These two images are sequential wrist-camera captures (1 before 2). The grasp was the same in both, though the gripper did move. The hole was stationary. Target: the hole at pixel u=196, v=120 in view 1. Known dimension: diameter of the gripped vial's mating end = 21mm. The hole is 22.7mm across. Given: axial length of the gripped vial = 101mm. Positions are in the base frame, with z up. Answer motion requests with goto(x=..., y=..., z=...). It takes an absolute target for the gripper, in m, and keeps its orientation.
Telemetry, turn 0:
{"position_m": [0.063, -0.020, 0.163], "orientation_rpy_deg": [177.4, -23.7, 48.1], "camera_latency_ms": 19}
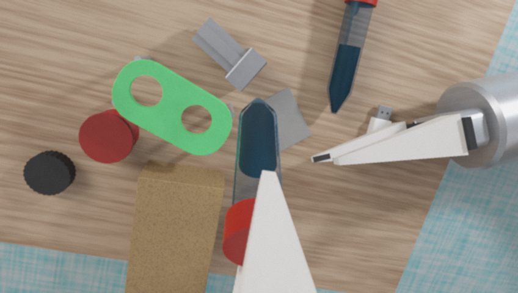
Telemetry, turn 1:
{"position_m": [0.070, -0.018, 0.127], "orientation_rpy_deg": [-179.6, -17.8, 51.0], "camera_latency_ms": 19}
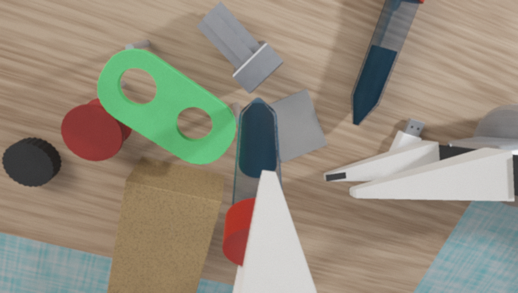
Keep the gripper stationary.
goto(x=0.070, y=-0.018, z=0.127)
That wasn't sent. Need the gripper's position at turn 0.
[0.063, -0.020, 0.163]
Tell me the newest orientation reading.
[-179.6, -17.8, 51.0]
